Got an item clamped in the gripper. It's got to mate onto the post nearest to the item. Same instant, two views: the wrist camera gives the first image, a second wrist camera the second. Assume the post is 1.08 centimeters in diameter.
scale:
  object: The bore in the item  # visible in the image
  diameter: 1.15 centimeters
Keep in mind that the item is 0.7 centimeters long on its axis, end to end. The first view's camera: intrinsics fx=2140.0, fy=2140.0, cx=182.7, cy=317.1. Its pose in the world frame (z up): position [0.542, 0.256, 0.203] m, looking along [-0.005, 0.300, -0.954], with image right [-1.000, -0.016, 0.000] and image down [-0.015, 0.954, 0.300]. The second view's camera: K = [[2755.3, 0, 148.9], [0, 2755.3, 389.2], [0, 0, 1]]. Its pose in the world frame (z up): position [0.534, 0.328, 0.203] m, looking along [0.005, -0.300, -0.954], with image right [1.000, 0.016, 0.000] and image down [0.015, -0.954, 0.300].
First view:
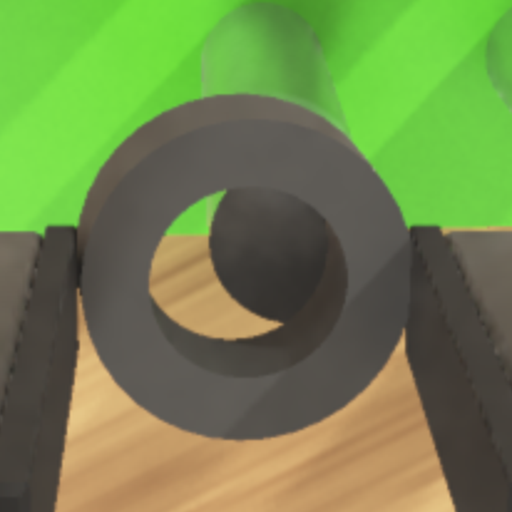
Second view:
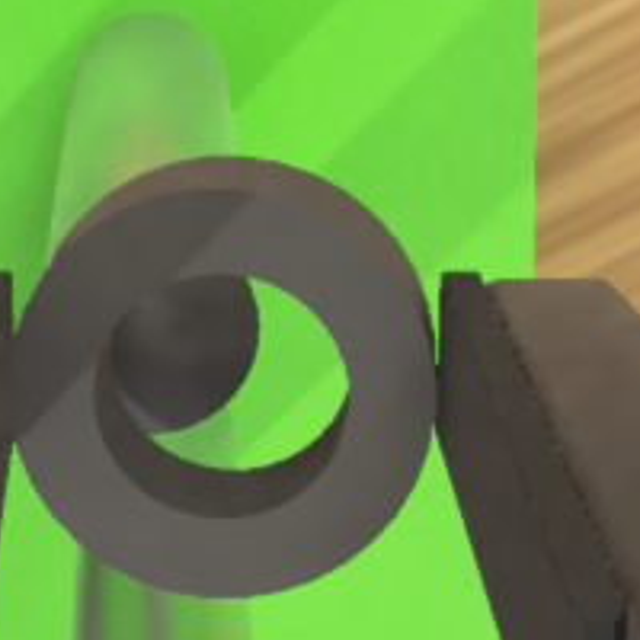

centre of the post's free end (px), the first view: (295, 241)
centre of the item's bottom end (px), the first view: (234, 249)
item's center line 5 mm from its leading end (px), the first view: (244, 272)
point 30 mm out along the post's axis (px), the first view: (326, 405)
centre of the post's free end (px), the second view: (149, 329)
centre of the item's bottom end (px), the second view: (231, 353)
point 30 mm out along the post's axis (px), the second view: (149, 549)
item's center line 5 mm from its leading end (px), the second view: (223, 384)
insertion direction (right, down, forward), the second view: [0.00, -0.30, 0.95]
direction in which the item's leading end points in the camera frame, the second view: [0.10, -0.29, 0.95]
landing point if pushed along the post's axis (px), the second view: (229, 336)
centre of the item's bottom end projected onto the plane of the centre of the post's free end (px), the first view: (232, 236)
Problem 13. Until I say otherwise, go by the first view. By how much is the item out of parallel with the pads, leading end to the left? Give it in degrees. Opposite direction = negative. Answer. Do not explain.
6
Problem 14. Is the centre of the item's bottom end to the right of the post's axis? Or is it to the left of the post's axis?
left
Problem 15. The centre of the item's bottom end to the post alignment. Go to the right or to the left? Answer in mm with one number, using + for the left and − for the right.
-3.8
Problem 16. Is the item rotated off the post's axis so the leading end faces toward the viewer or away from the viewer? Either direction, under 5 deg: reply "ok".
ok
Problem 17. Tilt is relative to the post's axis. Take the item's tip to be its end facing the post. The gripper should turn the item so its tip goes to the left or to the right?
So the tip goes to the right.
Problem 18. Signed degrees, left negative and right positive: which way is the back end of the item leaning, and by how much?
+5°
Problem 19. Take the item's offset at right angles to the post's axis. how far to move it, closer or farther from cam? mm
farther, 0.9 mm
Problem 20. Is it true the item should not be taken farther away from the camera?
No
